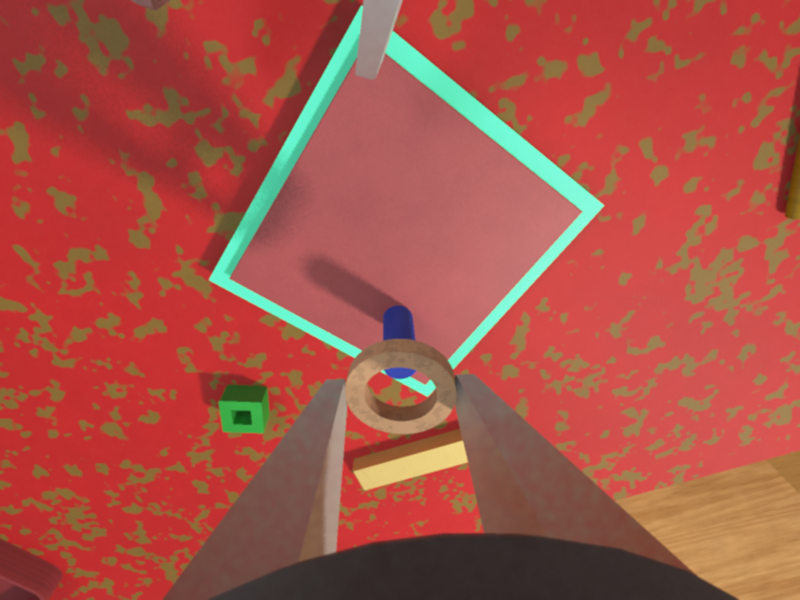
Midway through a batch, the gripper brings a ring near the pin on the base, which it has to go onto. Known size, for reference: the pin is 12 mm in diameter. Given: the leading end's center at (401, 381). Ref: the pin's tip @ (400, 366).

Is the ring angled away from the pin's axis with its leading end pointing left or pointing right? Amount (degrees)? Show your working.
Leading end at (401, 381)
10 mm back along its center line: (399, 407)
If it were straight, that would be at (402, 405)
The difference has a component of 3.0 px left
At about 3.83 px/mm, that's 3.0 / 3.83 = 0.8 mm
Its rear end leans asin(0.8 / 10) = 5° that way, so its leading end points right
Answer: Right, 5°

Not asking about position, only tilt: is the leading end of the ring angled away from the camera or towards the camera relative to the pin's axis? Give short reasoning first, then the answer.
If it were straight, the ring would be seen about 39° from end-on
It's seen about 43° from end-on
Its rear end leans 43 - 39 = 4° away from the camera, so its leading end points towards the camera
Answer: Towards

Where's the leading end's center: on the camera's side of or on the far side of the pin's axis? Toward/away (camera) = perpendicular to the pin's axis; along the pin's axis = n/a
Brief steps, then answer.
Leading end at (401, 381), pin at (400, 366)
Gap along the axis ≈ 20.7 mm
Pushed straight on, it lands at (398, 340)
Its miss has a component of 26.7 px towards the camera
Scale that way ≈ 2.49 px/mm
Offset = 26.7 / 2.49 = 10.7 mm
Answer: Camera's side

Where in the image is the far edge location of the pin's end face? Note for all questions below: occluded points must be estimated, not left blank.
(401, 378)

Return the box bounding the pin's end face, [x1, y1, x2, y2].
[385, 354, 416, 378]

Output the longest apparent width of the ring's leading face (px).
107 px

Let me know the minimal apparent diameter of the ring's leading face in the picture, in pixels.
80 px

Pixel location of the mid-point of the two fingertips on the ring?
(400, 390)

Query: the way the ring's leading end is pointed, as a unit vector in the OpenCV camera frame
[0.04, -0.52, 0.85]

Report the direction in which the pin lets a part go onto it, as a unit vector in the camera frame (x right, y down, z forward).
[-0.04, -0.47, 0.88]
